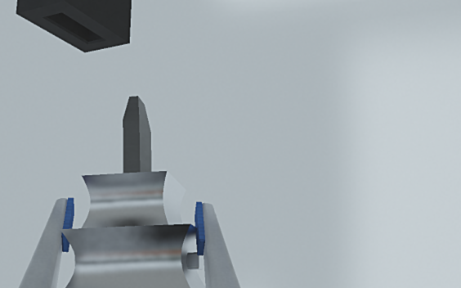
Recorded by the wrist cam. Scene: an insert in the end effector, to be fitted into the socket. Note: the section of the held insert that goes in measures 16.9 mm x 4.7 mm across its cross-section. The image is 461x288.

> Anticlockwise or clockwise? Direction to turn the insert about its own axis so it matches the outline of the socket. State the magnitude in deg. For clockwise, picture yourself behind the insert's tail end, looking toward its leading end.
Anticlockwise, 20.3°
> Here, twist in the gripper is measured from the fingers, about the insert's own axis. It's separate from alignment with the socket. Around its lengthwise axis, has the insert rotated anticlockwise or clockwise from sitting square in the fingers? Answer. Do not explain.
Anticlockwise
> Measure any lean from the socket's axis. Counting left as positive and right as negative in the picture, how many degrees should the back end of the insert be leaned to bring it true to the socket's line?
3.1°
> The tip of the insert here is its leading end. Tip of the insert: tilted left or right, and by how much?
Left by 3.1°
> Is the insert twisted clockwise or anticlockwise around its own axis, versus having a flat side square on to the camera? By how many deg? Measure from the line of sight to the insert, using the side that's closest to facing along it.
Anticlockwise, 12.1°
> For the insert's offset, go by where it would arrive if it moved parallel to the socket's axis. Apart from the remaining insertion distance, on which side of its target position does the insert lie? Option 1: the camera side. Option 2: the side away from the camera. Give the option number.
2
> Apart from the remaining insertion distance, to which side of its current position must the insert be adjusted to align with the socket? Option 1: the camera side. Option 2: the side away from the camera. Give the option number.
1
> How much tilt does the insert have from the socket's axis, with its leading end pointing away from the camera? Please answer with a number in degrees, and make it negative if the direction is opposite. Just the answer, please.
-1.1
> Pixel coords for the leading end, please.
(137, 100)
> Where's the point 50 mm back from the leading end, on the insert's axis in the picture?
(139, 275)
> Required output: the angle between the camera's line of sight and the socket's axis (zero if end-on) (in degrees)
66.1°
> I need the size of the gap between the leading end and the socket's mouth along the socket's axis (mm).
9 mm
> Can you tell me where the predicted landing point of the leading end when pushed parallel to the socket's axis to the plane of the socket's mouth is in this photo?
(138, 71)
